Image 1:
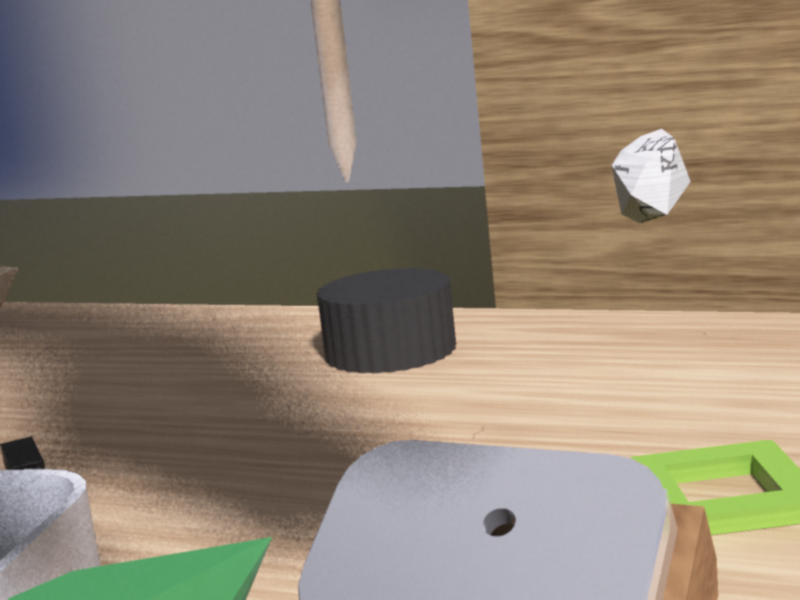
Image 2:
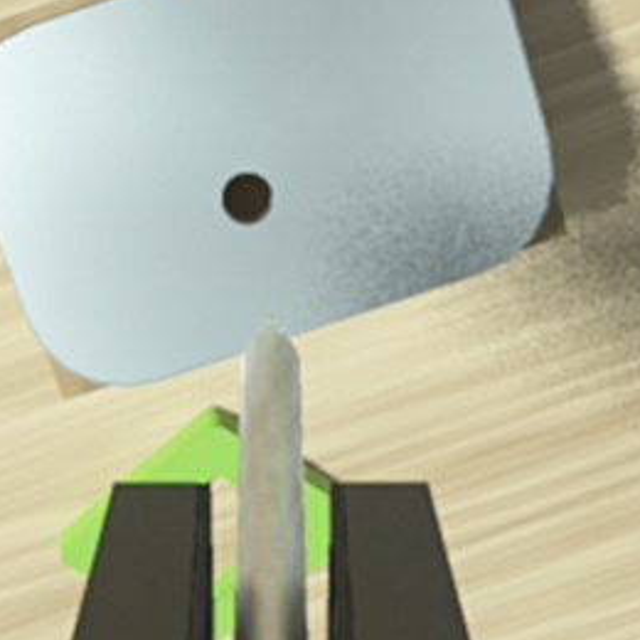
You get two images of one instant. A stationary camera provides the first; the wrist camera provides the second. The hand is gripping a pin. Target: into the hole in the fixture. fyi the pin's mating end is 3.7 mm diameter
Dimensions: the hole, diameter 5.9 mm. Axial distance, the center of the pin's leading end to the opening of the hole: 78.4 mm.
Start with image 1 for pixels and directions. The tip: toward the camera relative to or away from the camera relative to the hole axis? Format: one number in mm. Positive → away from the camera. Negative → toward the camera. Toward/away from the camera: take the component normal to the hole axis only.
-0.5
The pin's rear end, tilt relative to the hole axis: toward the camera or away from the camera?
away
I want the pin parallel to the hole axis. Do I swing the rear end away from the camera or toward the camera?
toward
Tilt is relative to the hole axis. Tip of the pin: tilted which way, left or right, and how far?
15° to the left
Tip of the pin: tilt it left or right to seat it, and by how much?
Right by 15°
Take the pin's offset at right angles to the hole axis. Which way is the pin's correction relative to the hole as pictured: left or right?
Right
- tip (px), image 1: (347, 181)
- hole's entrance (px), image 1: (499, 522)
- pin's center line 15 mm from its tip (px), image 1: (334, 73)
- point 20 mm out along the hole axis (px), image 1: (468, 450)
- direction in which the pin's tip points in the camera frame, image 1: [0.09, 0.86, 0.50]
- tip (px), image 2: (270, 320)
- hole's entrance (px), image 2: (247, 198)
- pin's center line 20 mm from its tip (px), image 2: (270, 492)
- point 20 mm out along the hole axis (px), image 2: (251, 221)
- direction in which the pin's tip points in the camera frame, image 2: [0.00, -0.55, 0.84]
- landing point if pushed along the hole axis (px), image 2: (247, 190)
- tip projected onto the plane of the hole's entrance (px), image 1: (496, 526)
